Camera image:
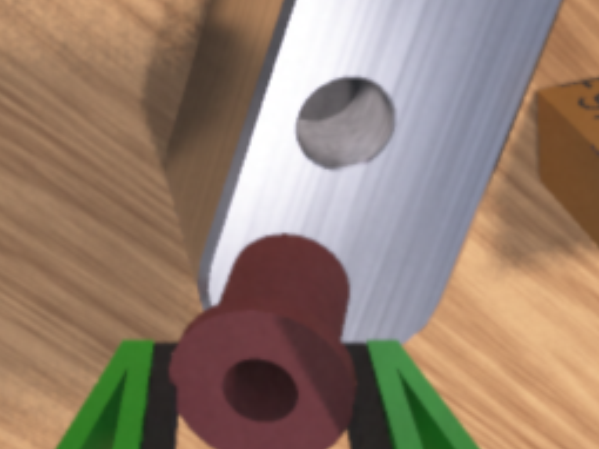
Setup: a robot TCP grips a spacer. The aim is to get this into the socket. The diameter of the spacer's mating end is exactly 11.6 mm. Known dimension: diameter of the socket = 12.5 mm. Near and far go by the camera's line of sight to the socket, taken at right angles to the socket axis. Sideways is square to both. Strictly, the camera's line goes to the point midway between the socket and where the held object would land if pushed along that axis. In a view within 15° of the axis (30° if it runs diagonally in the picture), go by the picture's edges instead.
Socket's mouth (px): (345, 124)
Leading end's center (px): (289, 286)
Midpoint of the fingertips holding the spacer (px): (259, 366)
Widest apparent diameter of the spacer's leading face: 122 px
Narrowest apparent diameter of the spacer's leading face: 102 px
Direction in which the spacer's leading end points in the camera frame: [0.20, -0.38, 0.90]
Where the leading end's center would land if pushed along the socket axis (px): (221, 120)
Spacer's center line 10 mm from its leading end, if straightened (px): (314, 348)
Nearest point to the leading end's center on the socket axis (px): (447, 286)

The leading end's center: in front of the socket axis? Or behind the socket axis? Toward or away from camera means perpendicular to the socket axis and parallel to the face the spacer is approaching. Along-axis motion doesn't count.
In front

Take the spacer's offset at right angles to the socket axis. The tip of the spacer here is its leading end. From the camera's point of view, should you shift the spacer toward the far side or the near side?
The far side

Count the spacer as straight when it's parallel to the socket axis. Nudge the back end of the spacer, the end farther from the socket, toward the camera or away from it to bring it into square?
Away from it

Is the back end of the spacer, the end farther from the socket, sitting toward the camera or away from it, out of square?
Toward the camera

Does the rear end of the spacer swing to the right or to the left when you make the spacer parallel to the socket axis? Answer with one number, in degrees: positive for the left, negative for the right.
-19.3

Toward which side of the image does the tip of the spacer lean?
Right
